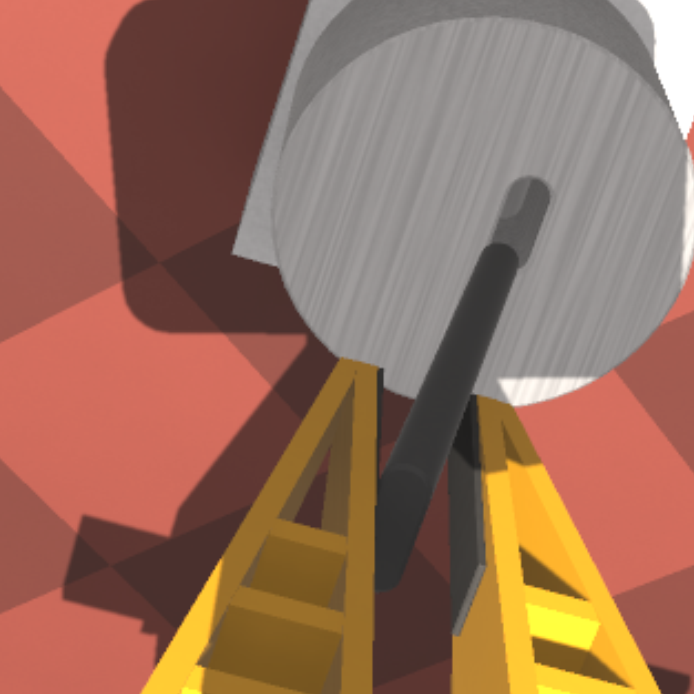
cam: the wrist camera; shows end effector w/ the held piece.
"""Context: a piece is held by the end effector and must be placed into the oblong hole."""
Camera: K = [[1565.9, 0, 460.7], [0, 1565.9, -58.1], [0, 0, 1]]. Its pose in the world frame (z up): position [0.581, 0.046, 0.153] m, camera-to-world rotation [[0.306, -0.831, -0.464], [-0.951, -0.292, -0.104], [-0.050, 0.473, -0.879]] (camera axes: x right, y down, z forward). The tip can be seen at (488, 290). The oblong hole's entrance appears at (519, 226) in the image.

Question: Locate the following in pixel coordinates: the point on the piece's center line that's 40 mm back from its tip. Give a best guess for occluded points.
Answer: (405, 491)

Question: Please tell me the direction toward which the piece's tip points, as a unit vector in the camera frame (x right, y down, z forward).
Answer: [0.18, -0.19, 0.97]

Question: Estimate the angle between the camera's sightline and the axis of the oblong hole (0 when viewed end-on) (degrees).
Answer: 26°

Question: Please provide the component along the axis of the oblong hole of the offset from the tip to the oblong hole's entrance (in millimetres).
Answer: 18.3 mm

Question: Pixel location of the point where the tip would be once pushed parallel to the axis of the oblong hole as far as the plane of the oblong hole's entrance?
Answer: (482, 214)

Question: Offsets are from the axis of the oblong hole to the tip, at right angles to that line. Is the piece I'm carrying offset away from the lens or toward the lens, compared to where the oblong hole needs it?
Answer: It's offset toward the lens.

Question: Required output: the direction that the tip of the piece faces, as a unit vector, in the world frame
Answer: [-0.24, -0.22, -0.95]

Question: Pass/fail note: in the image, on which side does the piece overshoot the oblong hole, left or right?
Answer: Left

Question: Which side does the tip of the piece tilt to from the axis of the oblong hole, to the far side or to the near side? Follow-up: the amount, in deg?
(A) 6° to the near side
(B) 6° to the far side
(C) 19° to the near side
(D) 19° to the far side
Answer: B

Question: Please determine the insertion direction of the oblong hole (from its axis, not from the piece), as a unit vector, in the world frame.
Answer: [-0.23, 0.00, -0.97]

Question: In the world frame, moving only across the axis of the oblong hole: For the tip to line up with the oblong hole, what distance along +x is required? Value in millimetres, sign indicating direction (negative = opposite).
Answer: -0.2
